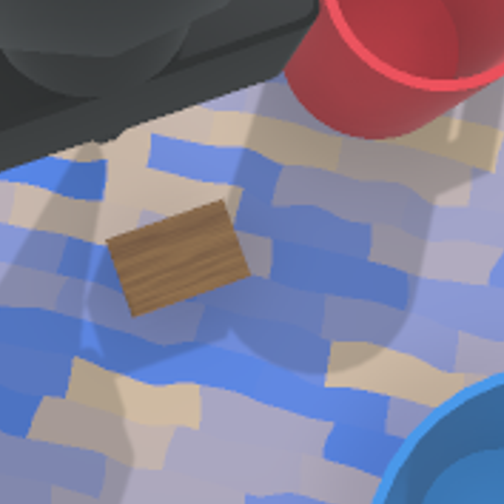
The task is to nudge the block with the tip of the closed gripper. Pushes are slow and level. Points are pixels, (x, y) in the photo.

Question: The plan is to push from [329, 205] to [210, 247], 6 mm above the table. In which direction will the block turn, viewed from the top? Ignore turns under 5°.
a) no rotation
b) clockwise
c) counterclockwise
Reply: a
